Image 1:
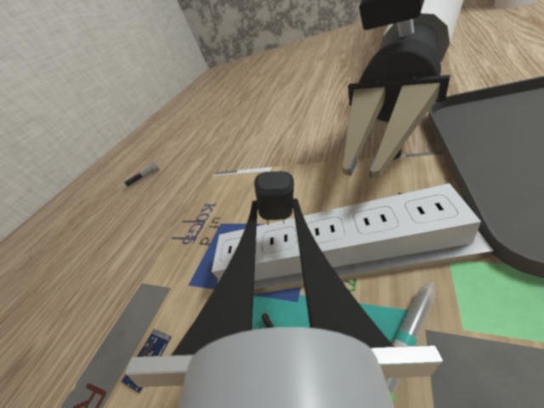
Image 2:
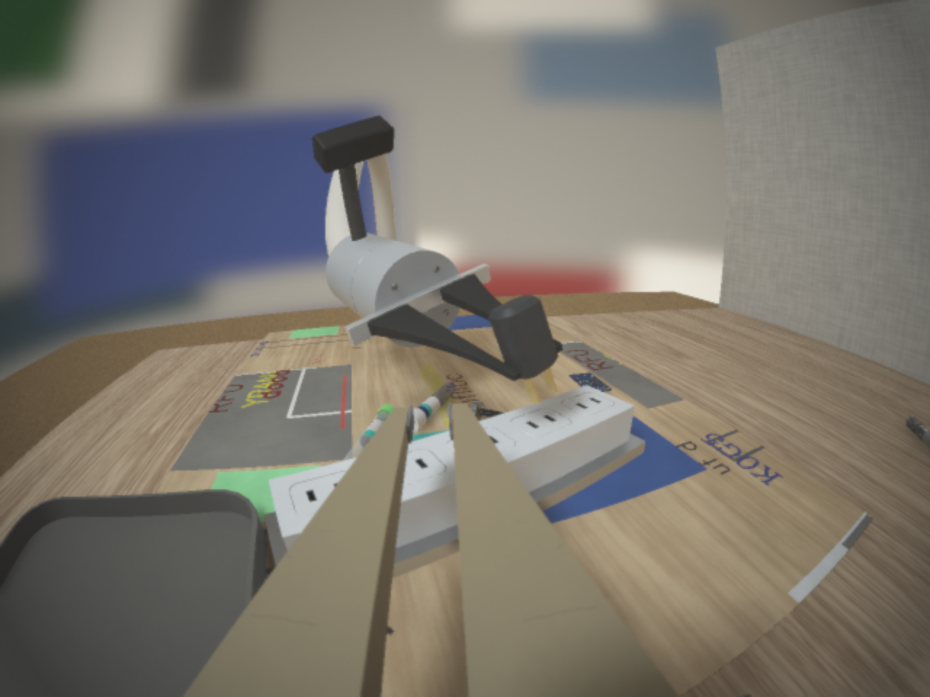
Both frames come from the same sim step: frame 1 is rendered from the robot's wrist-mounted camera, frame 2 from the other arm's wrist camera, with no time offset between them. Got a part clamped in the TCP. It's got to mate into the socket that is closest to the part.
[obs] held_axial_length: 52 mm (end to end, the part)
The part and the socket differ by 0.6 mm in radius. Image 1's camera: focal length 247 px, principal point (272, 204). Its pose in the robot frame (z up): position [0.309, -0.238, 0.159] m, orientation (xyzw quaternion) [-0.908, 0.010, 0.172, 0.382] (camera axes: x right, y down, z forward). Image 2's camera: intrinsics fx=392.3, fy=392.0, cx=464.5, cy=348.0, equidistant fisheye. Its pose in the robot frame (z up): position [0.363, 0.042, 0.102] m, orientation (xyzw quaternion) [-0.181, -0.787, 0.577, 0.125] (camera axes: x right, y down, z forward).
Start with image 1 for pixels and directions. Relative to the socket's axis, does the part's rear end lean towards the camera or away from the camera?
towards
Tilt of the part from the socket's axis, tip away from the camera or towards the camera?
away
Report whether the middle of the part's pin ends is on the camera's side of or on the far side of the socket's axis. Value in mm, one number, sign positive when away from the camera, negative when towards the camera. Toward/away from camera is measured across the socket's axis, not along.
3.2
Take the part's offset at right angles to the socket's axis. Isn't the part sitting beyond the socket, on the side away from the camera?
Yes
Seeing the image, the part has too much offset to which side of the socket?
The right
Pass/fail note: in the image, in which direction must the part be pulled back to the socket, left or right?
Left
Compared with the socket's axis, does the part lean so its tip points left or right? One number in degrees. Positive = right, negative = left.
-11
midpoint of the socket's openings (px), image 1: (278, 239)
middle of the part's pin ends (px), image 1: (275, 221)
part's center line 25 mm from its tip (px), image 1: (275, 204)
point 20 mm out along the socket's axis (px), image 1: (271, 224)
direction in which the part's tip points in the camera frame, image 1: [0.04, 0.58, 0.82]
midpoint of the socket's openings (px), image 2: (541, 421)
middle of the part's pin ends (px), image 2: (544, 396)
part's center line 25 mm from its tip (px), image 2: (530, 354)
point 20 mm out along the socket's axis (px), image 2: (543, 388)
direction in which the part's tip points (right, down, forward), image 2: [0.35, 0.90, 0.26]
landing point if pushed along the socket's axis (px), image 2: (542, 426)
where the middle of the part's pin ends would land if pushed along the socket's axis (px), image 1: (282, 234)
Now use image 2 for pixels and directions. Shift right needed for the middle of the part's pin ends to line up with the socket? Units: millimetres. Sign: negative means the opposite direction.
-0.8
